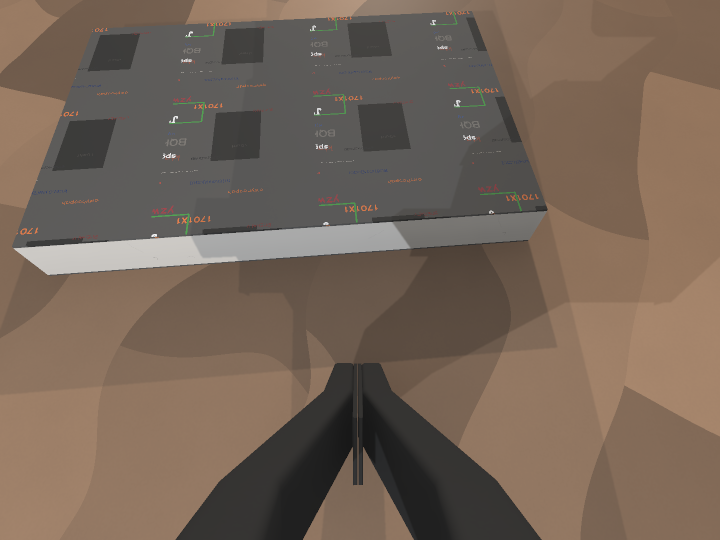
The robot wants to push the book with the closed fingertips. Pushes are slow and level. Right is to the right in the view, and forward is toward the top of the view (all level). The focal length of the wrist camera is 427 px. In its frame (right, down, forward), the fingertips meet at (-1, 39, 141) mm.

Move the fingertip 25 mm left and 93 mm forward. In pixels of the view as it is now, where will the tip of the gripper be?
(300, 174)

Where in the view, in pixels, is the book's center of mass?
(290, 124)

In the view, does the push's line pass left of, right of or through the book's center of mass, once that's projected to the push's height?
Through it

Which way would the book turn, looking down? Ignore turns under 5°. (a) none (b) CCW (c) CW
a
